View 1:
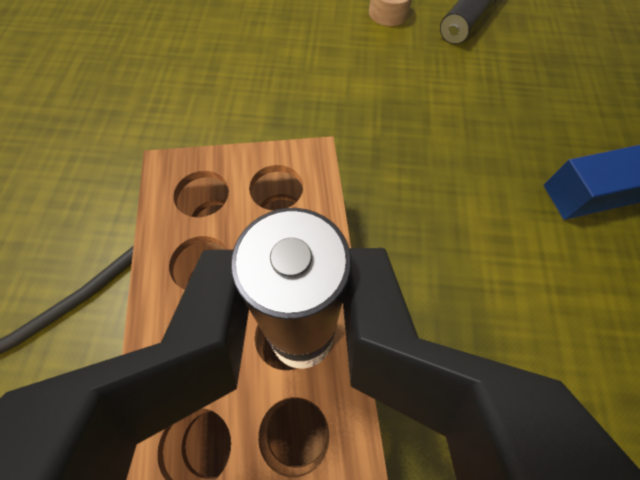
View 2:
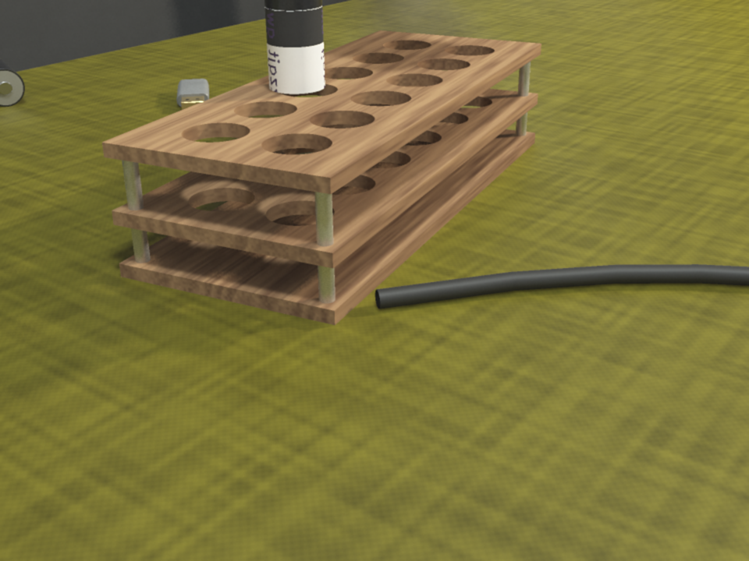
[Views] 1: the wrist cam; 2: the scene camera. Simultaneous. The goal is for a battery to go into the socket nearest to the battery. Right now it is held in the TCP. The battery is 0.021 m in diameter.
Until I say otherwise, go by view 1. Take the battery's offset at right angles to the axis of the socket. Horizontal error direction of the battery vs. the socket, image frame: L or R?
R
